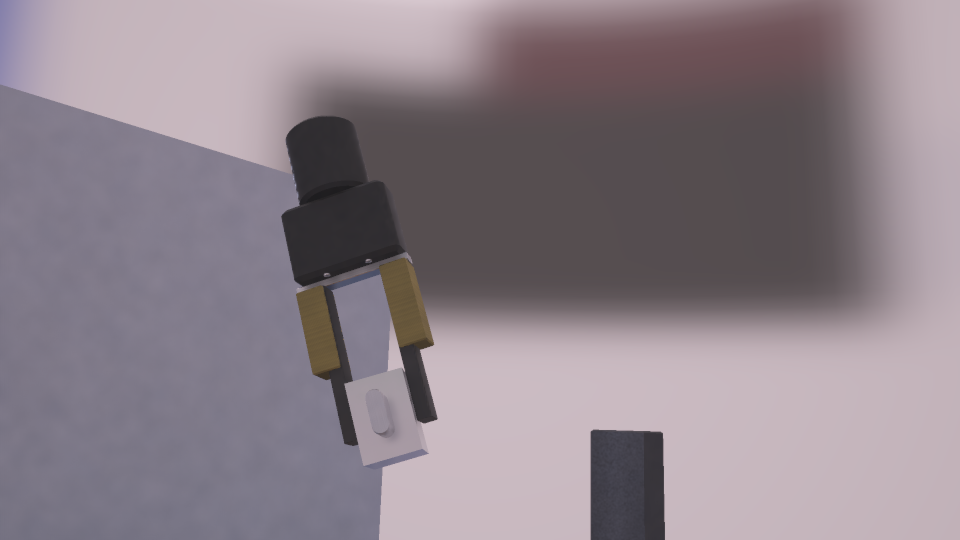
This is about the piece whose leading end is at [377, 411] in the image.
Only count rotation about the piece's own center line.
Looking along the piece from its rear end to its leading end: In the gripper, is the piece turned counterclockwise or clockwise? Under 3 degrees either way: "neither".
neither
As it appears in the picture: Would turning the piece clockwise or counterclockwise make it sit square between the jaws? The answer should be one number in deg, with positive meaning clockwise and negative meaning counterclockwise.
0
